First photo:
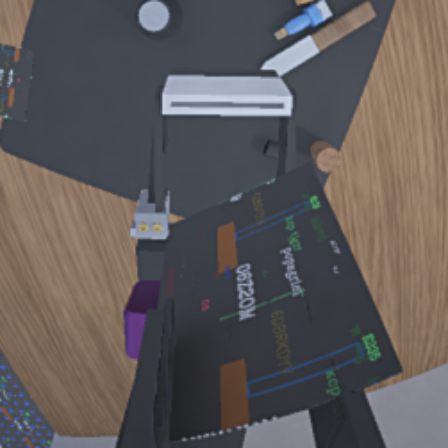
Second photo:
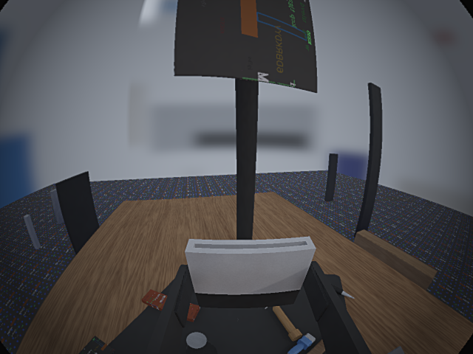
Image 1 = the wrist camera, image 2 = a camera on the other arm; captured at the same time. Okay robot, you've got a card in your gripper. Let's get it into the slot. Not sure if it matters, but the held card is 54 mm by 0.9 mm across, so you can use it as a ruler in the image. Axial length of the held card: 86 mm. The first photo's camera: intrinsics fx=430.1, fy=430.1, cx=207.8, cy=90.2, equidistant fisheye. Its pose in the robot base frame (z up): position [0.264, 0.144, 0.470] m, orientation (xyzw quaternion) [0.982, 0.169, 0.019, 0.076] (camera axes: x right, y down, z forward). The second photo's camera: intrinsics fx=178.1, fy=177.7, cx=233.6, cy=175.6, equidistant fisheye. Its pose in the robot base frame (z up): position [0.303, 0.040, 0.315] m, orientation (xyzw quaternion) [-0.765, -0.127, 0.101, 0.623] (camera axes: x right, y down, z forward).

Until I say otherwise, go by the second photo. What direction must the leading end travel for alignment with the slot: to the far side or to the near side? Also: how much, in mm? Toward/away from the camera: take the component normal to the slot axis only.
Far side, 9.3 mm

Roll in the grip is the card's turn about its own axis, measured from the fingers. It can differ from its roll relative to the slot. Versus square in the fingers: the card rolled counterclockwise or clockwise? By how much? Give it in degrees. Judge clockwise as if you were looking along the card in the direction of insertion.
Counterclockwise, 28.5°

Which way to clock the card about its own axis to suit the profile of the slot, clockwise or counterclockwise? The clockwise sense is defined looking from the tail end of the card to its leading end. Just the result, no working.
Clockwise

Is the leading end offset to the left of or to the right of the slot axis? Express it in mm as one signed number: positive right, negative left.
2.1
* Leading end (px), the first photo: [238, 195]
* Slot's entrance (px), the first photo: [227, 105]
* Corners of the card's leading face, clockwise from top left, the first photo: [173, 222], [306, 162], [307, 165], [174, 224]
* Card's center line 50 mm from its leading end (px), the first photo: [249, 296]
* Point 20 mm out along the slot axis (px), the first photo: [229, 119]
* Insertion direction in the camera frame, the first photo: [-0.01, -0.29, 0.96]
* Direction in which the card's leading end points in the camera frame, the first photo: [0.01, -0.28, 0.96]
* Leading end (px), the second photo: [264, 82]
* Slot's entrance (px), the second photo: [251, 246]
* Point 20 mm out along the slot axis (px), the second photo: [254, 211]
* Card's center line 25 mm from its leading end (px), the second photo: [261, 14]
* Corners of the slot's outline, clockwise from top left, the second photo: [194, 243], [305, 241], [307, 244], [193, 247]
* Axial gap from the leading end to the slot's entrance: 69.5 mm
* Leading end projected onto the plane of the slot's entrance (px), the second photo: [255, 260]
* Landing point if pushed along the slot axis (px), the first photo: [228, 123]

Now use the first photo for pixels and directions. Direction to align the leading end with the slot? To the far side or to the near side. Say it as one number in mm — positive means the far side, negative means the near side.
-9.5

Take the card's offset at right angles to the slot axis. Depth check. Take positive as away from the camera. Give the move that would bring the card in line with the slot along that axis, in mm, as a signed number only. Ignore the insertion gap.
-9.5
